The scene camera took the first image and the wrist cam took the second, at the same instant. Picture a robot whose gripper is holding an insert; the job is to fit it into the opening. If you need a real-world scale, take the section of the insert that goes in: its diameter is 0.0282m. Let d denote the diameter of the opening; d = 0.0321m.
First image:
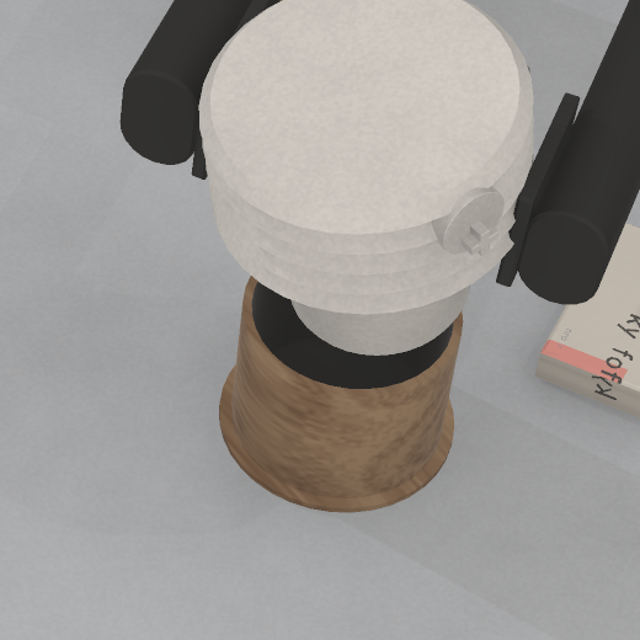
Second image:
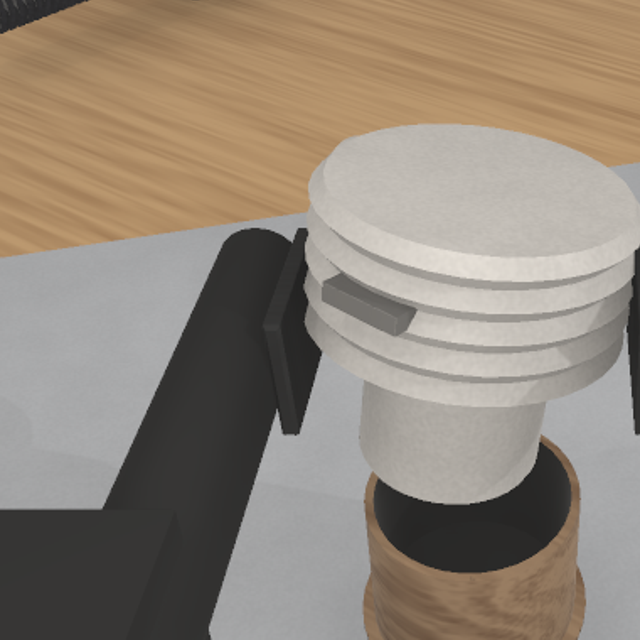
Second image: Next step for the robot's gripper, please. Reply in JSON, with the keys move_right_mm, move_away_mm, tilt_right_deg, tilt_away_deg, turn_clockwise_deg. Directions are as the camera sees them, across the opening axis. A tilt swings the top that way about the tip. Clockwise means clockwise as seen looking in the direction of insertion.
{"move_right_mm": 3.8, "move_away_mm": -1.4, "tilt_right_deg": -7, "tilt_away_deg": -7, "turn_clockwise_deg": 0}
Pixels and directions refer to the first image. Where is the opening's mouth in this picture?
[352, 311]
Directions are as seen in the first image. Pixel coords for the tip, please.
[379, 285]
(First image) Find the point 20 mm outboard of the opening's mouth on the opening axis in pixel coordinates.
[365, 225]
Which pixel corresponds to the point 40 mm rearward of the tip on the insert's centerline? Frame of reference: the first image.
[365, 119]
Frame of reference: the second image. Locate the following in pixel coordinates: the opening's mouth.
[473, 492]
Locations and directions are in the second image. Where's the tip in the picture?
[448, 447]
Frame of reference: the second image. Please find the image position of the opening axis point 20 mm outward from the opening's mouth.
[471, 401]
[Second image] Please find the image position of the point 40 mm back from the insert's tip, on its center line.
[477, 222]
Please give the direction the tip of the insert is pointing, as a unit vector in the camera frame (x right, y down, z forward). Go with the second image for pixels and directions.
[-0.15, 0.89, 0.44]
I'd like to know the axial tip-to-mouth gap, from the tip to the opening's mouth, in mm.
9.0 mm
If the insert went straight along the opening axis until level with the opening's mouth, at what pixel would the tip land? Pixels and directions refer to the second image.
[449, 487]
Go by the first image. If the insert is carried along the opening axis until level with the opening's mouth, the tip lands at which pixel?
[373, 323]
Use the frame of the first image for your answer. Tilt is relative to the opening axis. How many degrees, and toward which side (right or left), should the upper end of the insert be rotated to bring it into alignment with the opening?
8° to the right
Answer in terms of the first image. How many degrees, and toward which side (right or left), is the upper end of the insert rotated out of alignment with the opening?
8° to the left
